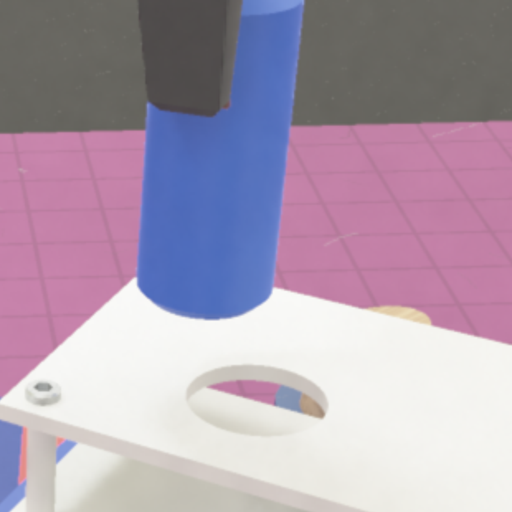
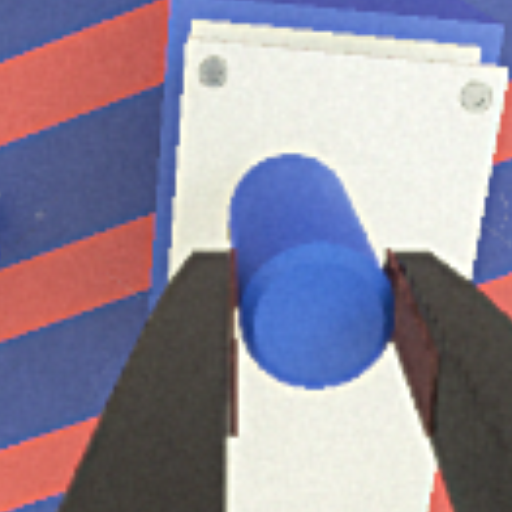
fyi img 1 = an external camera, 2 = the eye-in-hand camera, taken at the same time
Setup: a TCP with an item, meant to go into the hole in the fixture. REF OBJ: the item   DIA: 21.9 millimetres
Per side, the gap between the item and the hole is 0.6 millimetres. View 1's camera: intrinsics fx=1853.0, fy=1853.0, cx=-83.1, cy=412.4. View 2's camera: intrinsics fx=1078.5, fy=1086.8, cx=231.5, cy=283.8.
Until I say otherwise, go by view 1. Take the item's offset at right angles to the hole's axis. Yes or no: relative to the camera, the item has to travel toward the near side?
Yes
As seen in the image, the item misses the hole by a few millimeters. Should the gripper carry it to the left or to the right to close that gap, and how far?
To the right, 10 mm
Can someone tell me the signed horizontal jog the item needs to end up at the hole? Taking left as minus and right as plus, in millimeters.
+10 mm
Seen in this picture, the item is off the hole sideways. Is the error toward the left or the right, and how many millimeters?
Toward the left, 10 mm
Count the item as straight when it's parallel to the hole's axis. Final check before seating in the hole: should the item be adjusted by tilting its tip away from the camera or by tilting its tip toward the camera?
It should be adjusted by tilting its tip 1.8° away from the camera.
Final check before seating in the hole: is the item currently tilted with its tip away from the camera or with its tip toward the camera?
It is tilted with its tip 1.8° toward the camera.
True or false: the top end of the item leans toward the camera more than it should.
False
